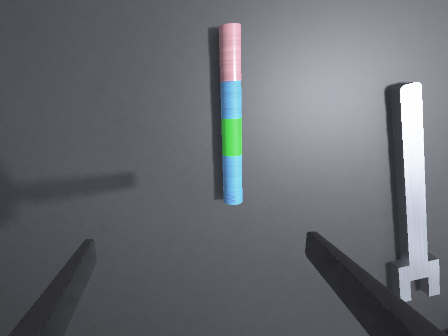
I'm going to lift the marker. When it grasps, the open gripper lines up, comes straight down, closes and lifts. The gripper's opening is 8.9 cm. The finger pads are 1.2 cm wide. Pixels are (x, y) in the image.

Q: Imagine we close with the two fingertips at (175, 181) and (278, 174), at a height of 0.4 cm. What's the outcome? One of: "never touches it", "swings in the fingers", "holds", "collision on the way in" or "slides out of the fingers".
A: holds
